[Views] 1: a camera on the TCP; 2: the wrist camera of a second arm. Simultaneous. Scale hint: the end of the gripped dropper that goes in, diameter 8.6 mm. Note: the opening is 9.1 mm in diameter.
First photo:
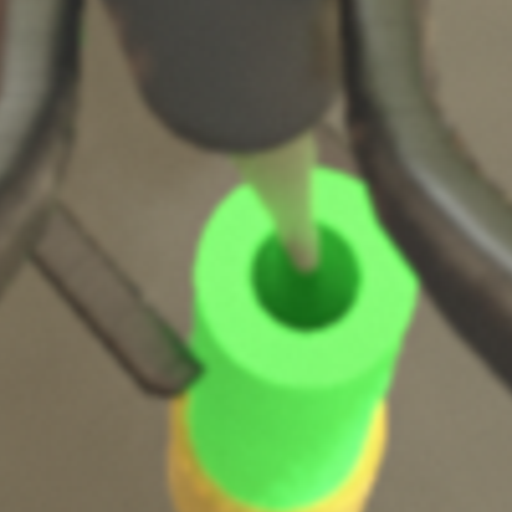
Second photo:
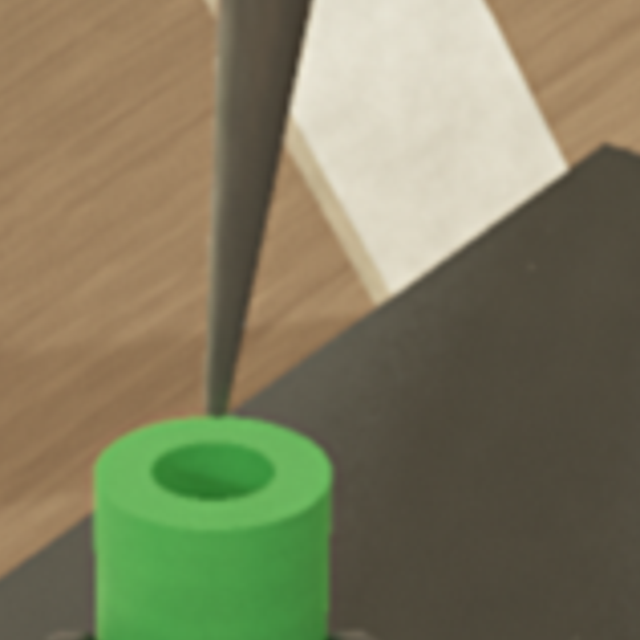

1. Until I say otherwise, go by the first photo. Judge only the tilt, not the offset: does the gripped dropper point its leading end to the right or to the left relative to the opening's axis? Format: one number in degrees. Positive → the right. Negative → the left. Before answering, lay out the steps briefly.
Leading end at (306, 258)
50 mm back along its center line: (238, 36)
If it were straight, that would be at (348, 35)
The difference has a component of 107.7 px to the left
At about 16.02 px/mm, that's 107.7 / 16.02 = 6.7 mm
Its tail end leans asin(6.7 / 50) = 8° that way, so its leading end points to the right
=> 8
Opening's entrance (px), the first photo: (305, 275)
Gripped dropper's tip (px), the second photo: (215, 412)
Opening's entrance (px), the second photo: (212, 470)
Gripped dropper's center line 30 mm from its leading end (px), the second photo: (263, 23)
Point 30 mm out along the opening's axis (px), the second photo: (214, 75)
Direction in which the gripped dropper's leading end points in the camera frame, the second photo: [-0.12, 0.88, 0.45]
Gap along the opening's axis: 4.8 mm
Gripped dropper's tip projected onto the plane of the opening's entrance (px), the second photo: (215, 471)
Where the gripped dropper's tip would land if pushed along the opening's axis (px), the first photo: (302, 275)

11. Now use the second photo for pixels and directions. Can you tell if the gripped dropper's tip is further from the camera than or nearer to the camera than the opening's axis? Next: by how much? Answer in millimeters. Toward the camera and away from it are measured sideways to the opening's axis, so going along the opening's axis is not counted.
Nearer, 0.2 mm

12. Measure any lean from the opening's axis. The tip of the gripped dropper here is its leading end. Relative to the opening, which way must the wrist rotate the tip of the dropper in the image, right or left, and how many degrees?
Right, 6 degrees

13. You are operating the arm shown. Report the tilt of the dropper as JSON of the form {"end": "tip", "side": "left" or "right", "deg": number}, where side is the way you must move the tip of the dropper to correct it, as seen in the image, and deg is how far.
{"end": "tip", "side": "right", "deg": 6}
